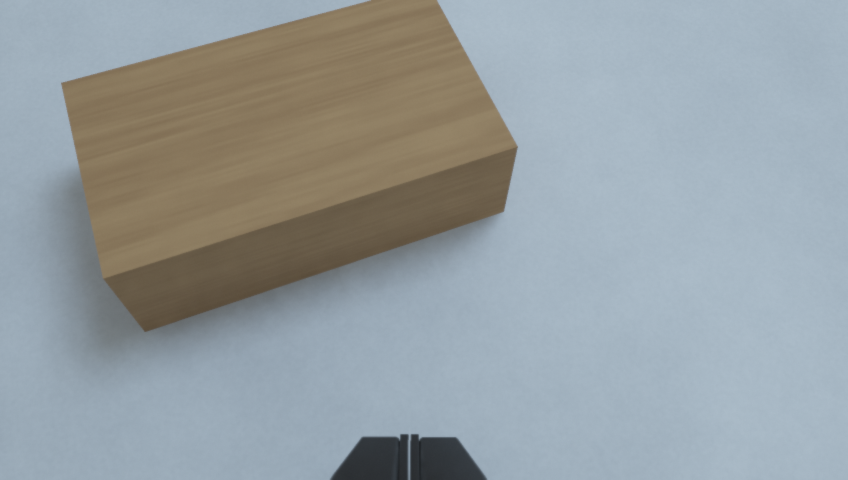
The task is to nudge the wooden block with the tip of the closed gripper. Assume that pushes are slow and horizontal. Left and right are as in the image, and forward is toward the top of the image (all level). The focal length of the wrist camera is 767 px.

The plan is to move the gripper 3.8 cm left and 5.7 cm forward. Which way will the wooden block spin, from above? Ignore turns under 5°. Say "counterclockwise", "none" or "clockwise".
clockwise

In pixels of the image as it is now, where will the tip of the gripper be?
(186, 122)

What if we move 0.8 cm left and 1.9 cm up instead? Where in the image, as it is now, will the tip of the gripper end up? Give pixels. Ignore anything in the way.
(342, 424)
